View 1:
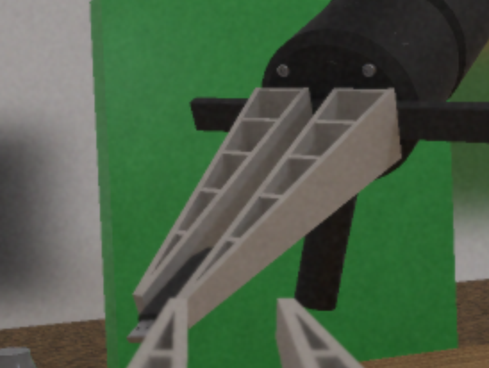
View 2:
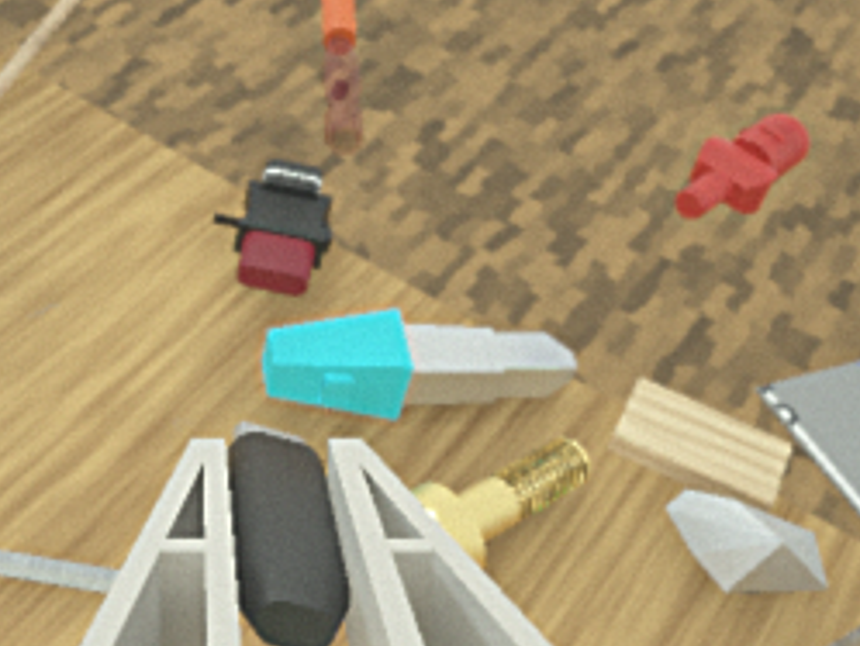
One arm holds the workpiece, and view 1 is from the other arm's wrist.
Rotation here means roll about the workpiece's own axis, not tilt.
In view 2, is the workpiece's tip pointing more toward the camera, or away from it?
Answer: away

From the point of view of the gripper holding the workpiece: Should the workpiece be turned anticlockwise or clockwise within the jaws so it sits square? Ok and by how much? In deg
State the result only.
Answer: 17° anticlockwise
